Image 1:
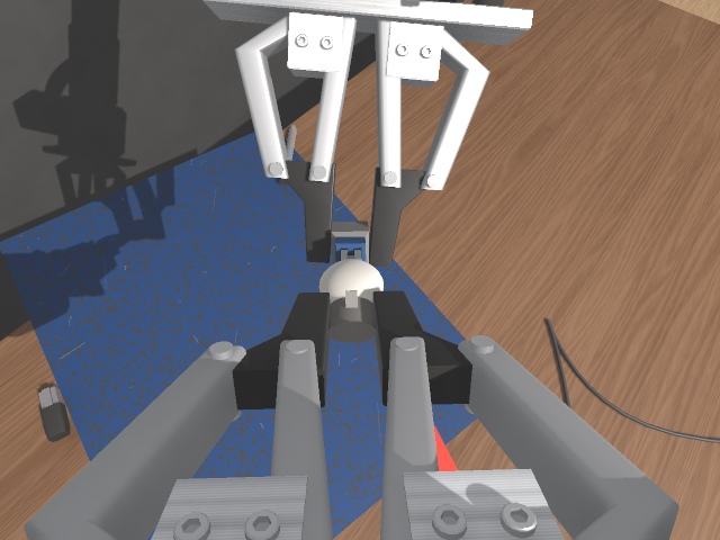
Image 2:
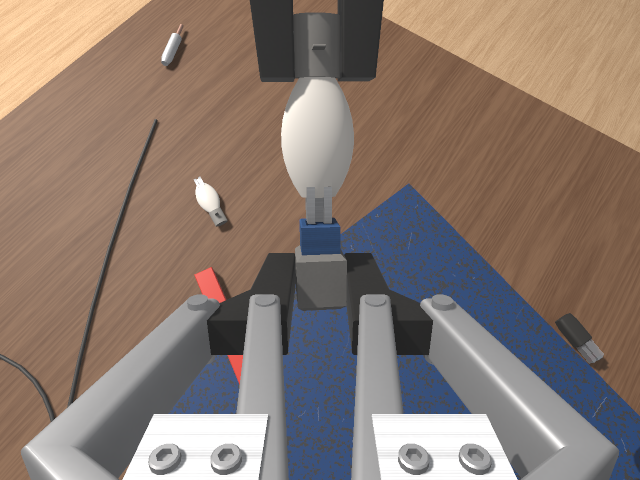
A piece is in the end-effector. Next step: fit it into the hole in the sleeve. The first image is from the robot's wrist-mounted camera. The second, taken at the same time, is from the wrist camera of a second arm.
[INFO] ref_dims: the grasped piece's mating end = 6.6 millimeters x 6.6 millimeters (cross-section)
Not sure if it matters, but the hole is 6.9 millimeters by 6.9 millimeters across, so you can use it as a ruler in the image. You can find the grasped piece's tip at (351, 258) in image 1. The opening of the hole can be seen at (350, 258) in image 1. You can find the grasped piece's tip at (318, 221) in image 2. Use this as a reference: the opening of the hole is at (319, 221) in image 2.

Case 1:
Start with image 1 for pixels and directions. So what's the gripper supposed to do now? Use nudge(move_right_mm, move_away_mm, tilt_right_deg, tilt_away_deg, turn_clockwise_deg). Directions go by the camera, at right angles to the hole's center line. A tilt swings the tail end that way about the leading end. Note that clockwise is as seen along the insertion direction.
nudge(-0.1, 0.0, 0, 0, 0)

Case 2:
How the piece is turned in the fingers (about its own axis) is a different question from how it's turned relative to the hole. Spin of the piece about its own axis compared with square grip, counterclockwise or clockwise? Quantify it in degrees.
0°
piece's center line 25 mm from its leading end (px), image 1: (351, 288)
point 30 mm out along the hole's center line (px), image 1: (351, 295)
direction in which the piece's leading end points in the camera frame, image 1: [-0.02, -0.37, 0.93]
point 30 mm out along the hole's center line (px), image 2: (317, 107)
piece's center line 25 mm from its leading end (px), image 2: (317, 127)
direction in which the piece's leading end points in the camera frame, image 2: [0.01, 0.97, 0.26]
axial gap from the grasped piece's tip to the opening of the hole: 0.2 mm
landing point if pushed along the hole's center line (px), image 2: (318, 221)
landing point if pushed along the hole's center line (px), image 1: (351, 258)

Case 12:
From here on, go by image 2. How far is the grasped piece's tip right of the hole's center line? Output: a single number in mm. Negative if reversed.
-0.1
